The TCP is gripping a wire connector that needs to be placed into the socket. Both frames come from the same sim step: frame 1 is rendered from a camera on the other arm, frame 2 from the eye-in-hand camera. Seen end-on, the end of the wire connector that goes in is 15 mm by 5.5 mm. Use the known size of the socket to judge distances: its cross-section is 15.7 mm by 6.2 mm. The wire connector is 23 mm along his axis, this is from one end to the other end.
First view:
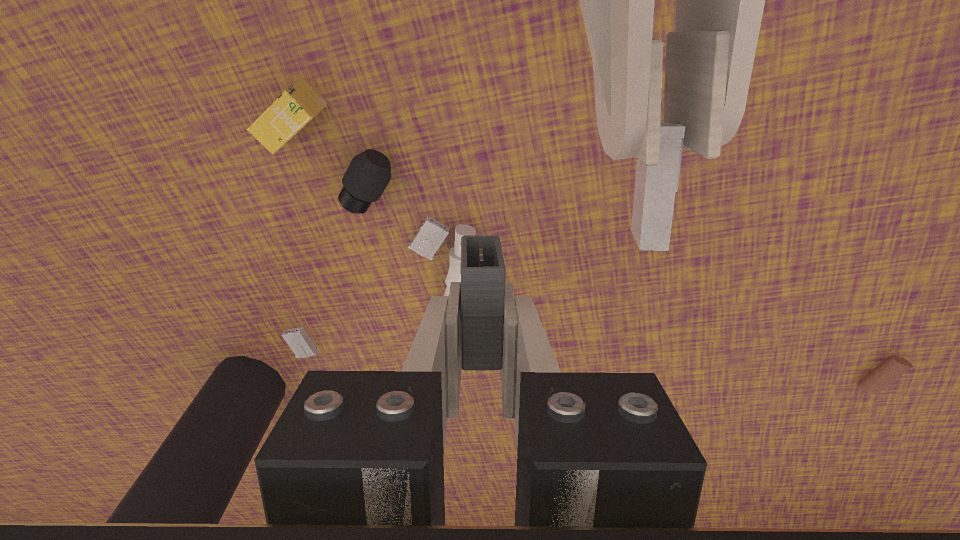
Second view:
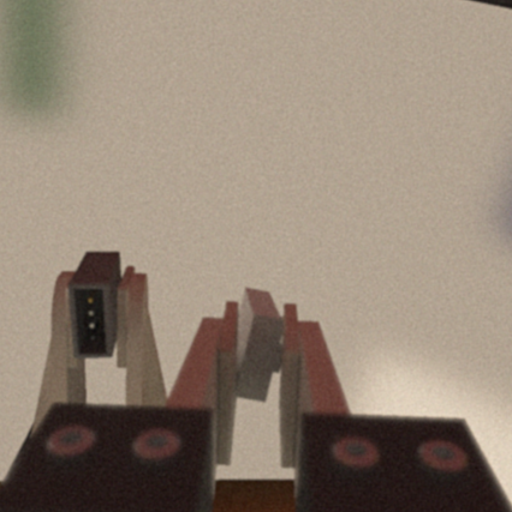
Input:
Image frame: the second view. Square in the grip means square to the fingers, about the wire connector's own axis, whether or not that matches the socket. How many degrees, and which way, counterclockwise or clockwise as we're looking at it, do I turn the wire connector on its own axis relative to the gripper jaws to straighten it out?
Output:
11 degrees counterclockwise
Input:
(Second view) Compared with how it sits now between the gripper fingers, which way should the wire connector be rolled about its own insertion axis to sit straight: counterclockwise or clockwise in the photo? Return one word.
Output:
counterclockwise
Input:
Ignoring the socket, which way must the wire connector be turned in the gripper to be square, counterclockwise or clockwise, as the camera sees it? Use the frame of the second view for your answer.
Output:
It must be turned counterclockwise in the gripper.
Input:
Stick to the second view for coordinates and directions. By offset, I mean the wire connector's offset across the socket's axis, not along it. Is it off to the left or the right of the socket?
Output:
right
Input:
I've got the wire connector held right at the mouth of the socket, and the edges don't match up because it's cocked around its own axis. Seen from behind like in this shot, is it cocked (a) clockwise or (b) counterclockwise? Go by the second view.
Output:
a
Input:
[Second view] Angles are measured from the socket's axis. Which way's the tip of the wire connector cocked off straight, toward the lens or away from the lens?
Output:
Away
